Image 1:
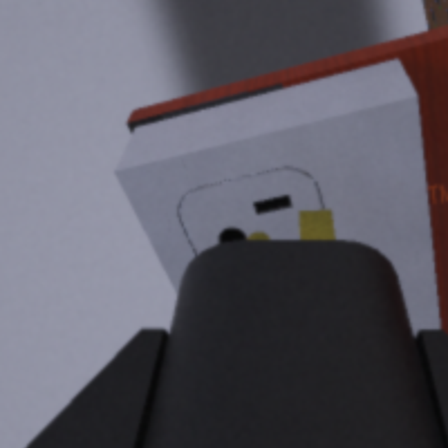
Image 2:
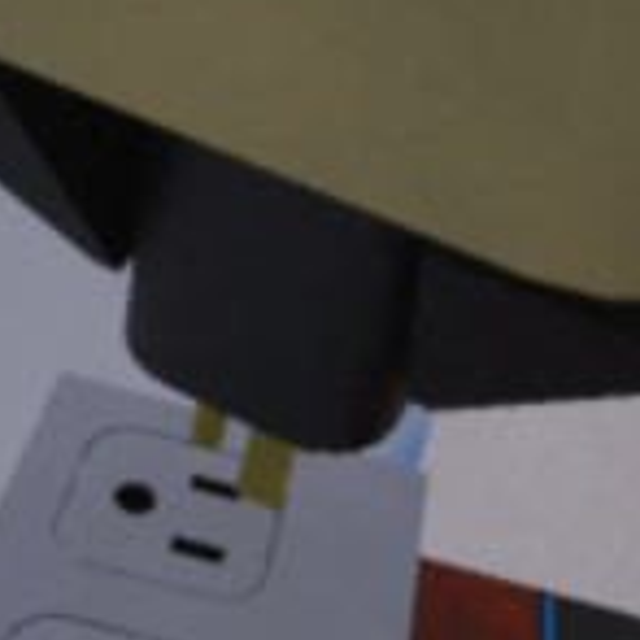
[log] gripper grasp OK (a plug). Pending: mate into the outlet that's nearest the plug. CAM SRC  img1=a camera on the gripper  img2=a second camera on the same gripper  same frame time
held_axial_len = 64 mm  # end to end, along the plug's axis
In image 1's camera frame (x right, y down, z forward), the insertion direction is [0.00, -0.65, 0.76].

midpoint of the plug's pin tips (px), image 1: (288, 239)
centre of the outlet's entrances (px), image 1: (258, 233)
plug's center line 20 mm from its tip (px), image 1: (289, 306)
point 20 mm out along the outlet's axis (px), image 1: (254, 292)
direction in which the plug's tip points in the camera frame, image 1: [0.00, -0.65, 0.76]
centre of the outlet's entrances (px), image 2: (173, 508)
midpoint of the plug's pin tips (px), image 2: (242, 456)
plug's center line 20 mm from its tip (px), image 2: (271, 347)
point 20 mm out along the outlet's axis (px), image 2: (193, 410)
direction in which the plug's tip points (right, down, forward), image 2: [-0.17, 0.60, 0.78]
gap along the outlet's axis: 10.3 mm
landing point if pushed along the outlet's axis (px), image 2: (230, 504)
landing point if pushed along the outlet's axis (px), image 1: (288, 211)

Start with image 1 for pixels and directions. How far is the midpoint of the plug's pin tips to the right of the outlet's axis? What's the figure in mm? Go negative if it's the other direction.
6.4

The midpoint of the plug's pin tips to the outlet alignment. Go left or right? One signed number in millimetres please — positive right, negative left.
-6.4

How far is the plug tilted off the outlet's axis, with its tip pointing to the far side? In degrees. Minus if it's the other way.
0

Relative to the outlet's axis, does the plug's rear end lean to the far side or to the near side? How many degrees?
0°

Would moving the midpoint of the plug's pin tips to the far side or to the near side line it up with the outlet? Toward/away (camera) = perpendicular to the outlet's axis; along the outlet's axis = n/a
far side

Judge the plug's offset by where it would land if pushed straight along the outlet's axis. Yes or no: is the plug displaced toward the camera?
Yes

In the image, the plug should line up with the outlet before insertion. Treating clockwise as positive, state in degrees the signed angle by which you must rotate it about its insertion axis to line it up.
-14°

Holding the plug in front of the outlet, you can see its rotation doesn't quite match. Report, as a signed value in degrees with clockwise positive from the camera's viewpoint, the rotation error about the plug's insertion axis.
+14 degrees

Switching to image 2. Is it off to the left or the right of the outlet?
right

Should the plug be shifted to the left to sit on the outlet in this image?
Yes
